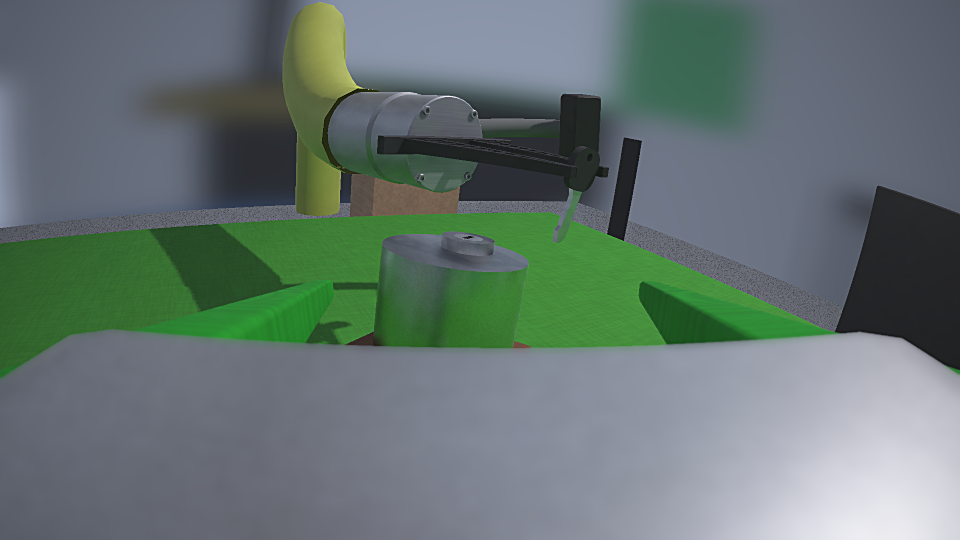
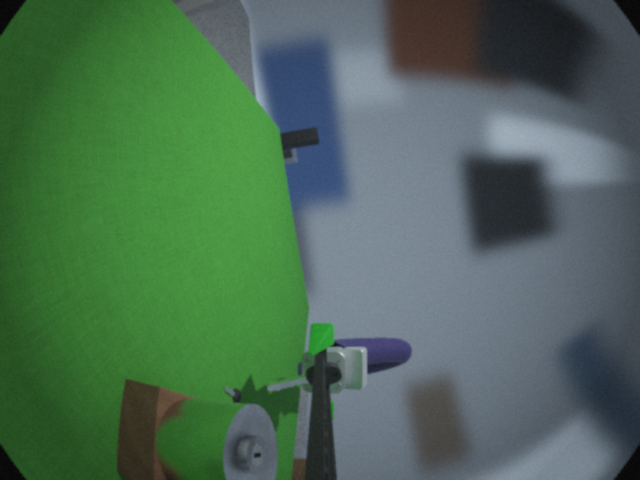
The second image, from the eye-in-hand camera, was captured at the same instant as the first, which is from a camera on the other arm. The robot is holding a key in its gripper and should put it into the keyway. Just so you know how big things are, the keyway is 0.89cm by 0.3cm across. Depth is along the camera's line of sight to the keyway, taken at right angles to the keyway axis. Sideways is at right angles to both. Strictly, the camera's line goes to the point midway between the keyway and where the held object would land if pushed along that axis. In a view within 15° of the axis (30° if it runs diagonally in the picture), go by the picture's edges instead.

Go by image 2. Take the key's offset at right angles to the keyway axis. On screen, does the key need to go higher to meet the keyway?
No
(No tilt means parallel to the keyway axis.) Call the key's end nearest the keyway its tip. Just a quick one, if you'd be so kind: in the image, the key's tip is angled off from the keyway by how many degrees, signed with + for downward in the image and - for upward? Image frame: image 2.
+10°
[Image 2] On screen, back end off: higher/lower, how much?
Higher, 10°
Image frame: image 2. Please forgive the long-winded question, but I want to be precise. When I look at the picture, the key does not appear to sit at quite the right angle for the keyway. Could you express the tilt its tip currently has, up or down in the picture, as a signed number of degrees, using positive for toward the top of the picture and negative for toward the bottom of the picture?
-10°
